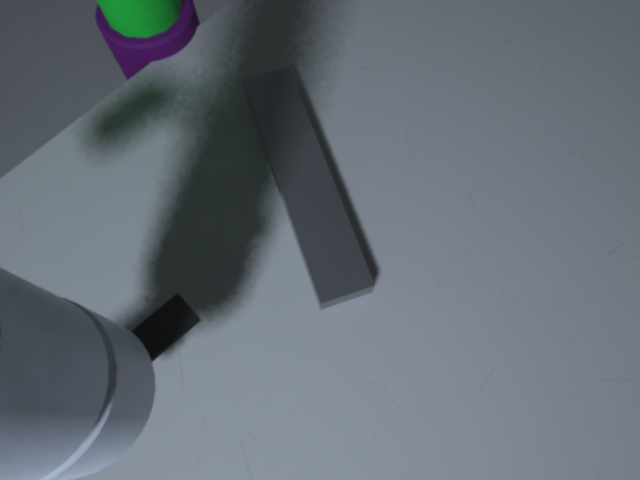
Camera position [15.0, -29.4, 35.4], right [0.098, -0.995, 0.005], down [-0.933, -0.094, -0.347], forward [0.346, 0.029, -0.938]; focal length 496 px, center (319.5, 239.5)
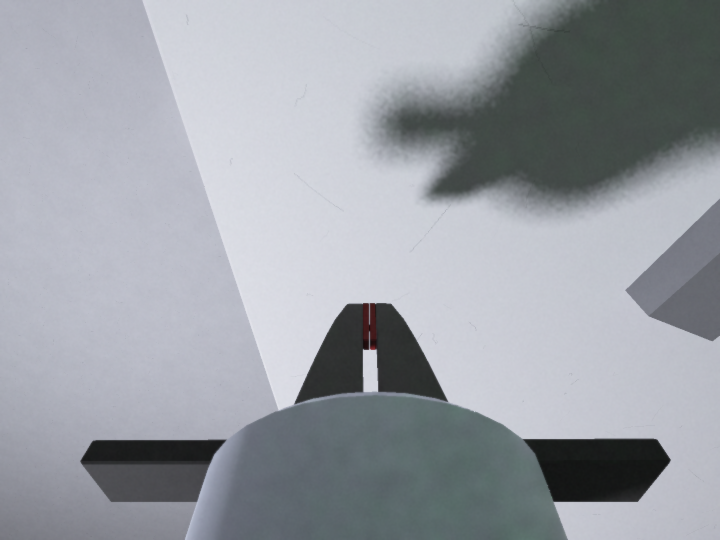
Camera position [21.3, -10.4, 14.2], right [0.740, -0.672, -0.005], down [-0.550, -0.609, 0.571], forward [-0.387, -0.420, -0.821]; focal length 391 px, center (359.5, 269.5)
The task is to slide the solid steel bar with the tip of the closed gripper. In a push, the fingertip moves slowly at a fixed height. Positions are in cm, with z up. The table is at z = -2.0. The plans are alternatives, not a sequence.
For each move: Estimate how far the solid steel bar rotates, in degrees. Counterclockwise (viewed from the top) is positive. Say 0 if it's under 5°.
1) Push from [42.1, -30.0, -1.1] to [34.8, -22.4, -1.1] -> 31
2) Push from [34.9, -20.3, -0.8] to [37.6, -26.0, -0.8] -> -22
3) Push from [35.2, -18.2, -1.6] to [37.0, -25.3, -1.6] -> -18
